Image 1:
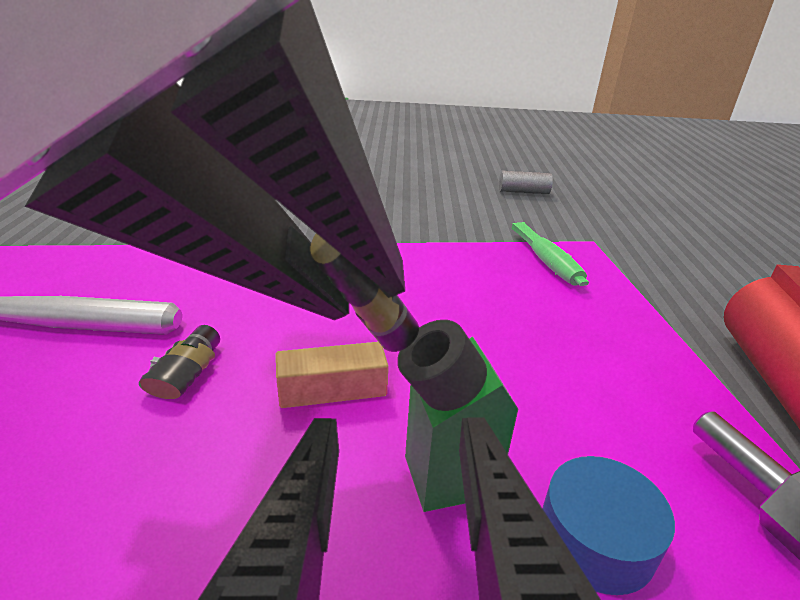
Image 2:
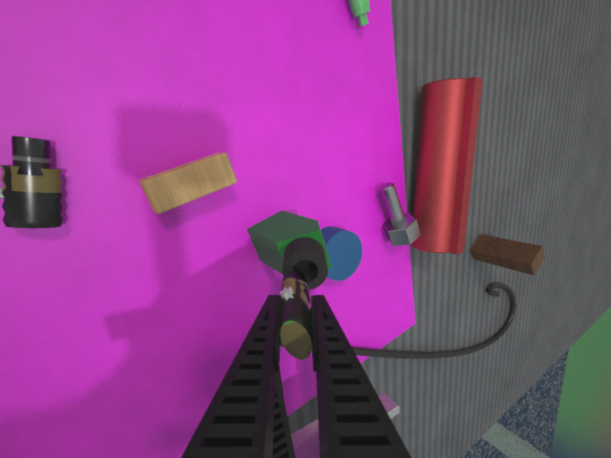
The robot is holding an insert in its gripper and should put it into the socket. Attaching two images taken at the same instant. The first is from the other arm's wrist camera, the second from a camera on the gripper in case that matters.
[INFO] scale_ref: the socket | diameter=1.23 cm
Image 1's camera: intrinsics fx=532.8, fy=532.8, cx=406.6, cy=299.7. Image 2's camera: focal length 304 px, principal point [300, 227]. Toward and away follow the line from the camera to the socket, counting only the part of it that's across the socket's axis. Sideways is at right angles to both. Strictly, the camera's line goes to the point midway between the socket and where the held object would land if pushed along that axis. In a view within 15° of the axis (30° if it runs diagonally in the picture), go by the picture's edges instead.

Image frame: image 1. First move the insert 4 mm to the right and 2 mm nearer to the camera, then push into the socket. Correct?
Yes. It's already straight, so go ahead.
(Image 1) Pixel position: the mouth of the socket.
[429, 348]
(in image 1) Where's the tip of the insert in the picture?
[401, 335]
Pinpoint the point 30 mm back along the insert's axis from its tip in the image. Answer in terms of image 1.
[342, 260]
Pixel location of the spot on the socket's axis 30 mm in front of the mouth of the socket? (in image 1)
[375, 276]
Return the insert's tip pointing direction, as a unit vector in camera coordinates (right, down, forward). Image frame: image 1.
[0.47, 0.65, 0.59]
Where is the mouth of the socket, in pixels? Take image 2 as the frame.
[305, 271]
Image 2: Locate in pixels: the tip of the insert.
[295, 281]
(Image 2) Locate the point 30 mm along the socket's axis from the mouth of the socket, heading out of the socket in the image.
[307, 313]
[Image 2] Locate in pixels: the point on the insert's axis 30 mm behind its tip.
[296, 328]
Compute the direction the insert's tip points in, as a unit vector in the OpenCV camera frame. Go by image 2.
[-0.03, -0.40, 0.92]
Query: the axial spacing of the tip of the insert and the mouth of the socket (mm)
8 mm
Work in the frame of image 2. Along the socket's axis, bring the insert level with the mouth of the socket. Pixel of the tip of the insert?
[295, 271]
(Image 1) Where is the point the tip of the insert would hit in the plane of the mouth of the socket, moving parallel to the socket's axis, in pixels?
[414, 352]
